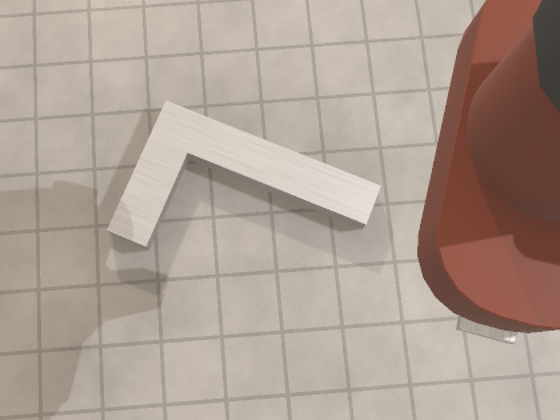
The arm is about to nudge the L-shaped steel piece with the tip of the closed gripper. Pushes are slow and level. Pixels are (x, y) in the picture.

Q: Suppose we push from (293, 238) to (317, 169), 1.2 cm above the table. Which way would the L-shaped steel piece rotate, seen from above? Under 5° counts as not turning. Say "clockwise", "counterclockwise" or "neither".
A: counterclockwise

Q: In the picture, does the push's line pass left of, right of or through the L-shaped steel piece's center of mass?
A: Right of it

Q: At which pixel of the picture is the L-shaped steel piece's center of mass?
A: (228, 173)
